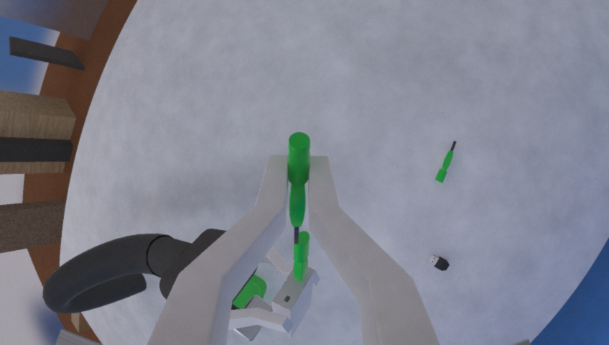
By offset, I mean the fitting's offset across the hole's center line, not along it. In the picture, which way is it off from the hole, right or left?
right

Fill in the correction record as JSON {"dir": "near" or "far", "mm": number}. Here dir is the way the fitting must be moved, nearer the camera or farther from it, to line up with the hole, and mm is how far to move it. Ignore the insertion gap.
{"dir": "near", "mm": 4.9}
